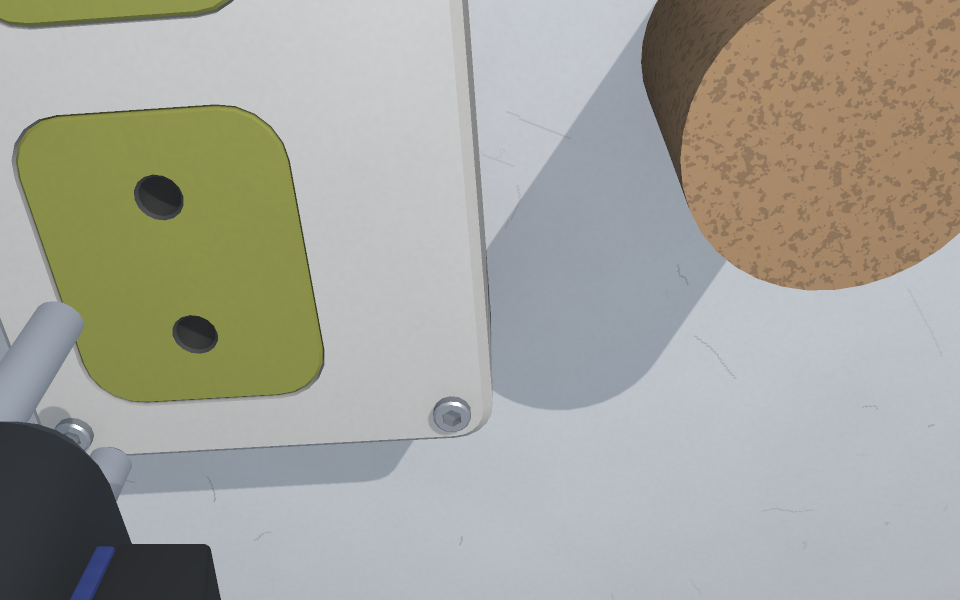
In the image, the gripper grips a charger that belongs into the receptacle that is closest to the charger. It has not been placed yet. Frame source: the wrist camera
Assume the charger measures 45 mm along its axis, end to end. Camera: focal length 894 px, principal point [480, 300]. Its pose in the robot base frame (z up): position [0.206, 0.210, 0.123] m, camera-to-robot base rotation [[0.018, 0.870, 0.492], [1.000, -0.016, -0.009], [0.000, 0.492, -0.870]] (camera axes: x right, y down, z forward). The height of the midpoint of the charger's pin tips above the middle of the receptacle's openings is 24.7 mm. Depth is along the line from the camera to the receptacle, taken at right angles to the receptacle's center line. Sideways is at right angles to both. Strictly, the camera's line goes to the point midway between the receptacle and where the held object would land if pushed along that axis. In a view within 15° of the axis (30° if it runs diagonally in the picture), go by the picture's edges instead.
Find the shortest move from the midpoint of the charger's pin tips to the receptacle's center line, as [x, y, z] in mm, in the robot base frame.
[-0.9, 1.8, 0.0]
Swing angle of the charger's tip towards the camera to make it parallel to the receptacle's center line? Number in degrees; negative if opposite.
-7
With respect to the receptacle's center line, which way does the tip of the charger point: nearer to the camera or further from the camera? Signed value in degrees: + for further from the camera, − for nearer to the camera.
-7
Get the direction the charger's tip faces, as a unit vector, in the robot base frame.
[-0.13, 0.02, -0.99]
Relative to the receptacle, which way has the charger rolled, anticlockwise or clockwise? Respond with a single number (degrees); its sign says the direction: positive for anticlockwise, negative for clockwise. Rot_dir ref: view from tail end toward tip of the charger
-4
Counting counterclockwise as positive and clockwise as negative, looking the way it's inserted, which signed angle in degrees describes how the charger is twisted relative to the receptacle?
-4°
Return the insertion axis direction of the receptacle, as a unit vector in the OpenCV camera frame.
[0.00, -0.49, 0.87]
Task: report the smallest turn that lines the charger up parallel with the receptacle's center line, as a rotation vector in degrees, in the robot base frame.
[-1, -8, 0]
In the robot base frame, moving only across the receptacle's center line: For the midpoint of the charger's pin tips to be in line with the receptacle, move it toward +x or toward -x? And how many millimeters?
0.9 mm -x
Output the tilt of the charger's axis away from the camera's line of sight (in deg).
48
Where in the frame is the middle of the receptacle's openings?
[177, 269]
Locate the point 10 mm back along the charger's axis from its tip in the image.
[48, 467]
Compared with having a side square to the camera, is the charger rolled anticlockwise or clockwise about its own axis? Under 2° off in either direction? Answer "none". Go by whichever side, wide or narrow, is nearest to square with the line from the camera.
Anticlockwise
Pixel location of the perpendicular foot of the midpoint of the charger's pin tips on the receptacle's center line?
[104, 384]
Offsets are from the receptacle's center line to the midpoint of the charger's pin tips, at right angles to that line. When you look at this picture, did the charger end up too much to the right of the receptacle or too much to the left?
left
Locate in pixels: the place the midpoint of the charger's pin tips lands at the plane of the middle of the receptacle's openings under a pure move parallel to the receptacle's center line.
[164, 275]
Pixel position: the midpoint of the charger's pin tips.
[88, 391]
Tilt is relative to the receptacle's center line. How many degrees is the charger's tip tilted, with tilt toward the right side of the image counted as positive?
-4°
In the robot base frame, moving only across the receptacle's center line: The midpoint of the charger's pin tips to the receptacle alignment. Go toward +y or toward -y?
+y
